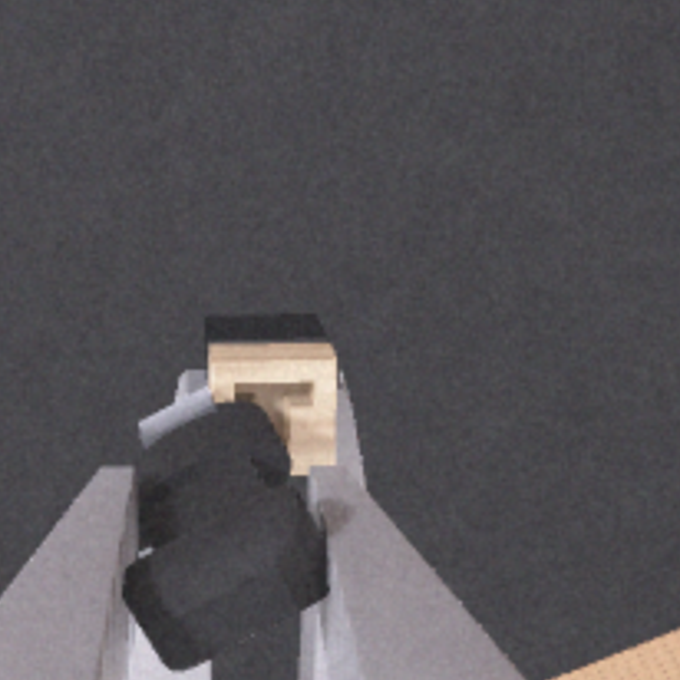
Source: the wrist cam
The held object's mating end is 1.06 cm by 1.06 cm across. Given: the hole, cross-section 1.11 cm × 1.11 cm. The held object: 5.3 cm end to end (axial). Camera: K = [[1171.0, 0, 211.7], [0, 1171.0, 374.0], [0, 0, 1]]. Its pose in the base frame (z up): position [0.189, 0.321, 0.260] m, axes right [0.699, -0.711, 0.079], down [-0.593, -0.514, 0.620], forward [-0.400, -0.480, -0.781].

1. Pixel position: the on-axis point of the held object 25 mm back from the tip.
[208, 501]

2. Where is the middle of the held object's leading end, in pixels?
[190, 432]

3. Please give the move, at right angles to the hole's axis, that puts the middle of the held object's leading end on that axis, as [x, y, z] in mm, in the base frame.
[9.0, -7.6, 0.0]

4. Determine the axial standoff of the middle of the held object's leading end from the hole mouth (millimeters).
1

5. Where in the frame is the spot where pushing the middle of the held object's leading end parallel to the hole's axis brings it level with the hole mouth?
[189, 430]

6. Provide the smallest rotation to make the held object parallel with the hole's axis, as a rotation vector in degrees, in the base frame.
[0, -5, 1]

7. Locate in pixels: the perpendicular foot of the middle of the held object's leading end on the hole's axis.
[274, 421]

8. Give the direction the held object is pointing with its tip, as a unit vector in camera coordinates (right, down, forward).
[-0.11, -0.28, 0.95]

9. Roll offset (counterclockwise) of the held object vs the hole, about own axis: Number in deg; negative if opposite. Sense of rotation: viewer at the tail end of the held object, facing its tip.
26.9

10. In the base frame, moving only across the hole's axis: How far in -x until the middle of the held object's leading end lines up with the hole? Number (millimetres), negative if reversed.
-9

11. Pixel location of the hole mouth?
[274, 420]

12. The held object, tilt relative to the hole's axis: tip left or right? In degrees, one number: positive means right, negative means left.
-3.9

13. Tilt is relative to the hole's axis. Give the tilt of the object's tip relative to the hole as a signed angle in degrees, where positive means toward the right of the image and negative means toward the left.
-3.9°

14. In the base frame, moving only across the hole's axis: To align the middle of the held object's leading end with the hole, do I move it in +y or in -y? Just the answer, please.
-y

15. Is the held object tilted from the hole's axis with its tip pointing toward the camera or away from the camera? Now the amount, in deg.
2.9° away

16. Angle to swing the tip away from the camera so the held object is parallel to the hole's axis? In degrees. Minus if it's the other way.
-2.9

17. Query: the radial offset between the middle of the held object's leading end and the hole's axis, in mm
12
